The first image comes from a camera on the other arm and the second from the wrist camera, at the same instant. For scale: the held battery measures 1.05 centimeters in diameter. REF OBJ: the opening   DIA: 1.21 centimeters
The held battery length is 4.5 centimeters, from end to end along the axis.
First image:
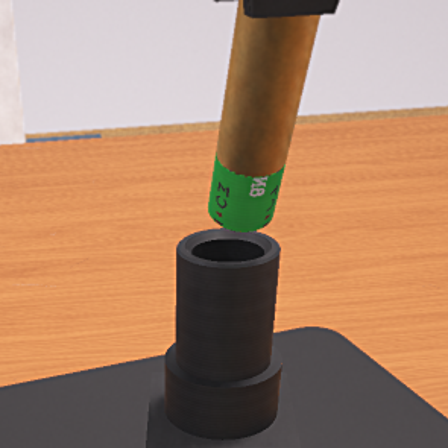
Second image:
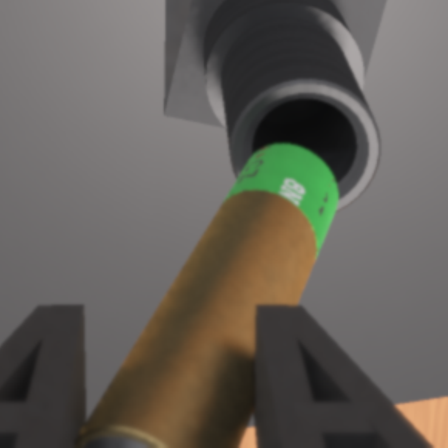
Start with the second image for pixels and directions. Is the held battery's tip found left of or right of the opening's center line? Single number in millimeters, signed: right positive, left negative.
-3
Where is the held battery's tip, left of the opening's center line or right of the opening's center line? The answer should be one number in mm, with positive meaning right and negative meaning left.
-3
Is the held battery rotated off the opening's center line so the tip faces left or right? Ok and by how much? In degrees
Right, 20°
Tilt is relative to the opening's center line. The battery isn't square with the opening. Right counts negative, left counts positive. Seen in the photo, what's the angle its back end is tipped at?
20°
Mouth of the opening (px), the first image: [228, 245]
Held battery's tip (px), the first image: [240, 211]
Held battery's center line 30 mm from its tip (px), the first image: [277, 20]
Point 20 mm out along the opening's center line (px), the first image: [234, 117]
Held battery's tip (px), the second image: [290, 188]
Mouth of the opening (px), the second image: [305, 151]
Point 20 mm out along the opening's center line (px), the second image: [334, 250]
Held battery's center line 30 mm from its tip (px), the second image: [199, 366]
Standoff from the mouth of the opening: 6 mm
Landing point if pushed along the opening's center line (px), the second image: [283, 160]
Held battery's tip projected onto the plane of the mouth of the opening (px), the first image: [238, 250]
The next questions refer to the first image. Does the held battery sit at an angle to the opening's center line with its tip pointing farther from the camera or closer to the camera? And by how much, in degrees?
Farther, 20°
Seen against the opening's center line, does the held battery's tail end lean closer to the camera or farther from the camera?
Closer
